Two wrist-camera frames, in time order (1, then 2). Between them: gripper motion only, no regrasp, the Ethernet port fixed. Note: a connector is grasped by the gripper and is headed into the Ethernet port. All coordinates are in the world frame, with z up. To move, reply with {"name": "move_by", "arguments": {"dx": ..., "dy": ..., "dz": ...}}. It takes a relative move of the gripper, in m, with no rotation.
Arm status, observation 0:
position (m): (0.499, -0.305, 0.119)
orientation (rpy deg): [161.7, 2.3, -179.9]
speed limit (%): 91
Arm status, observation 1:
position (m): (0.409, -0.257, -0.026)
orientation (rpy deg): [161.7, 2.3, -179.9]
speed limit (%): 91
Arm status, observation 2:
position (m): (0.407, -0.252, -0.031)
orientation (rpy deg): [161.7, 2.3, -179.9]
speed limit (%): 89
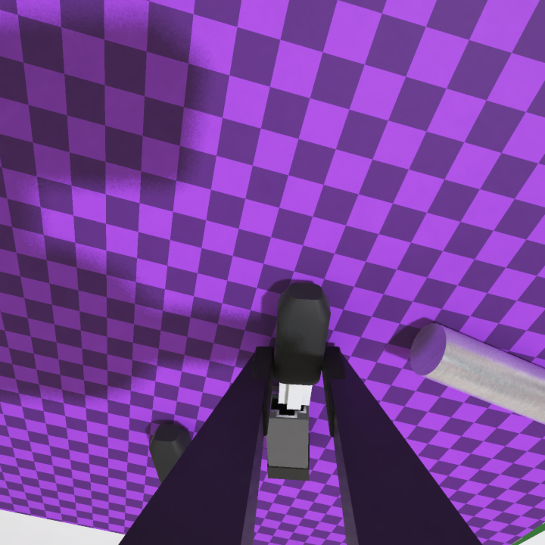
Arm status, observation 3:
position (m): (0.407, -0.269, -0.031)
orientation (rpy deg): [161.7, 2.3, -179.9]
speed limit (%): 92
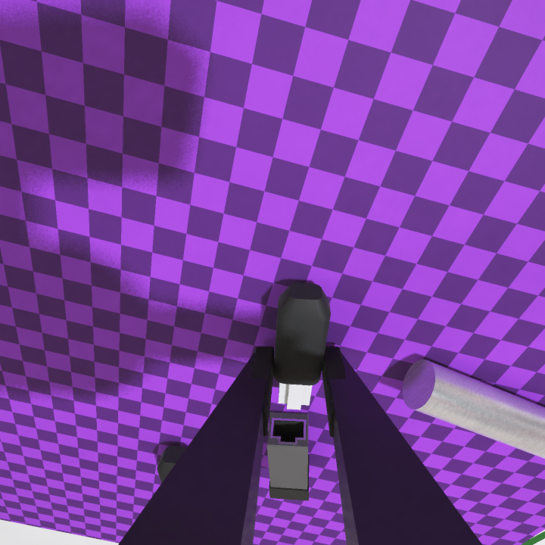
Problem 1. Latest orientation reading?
[161.7, 2.3, -179.9]
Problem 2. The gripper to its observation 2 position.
{"name": "move_by", "arguments": {"dx": 0.000, "dy": 0.017, "dz": 0.000}}
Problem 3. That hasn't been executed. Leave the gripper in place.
{"name": "move_by", "arguments": {"dx": 0.000, "dy": 0.000, "dz": 0.000}}
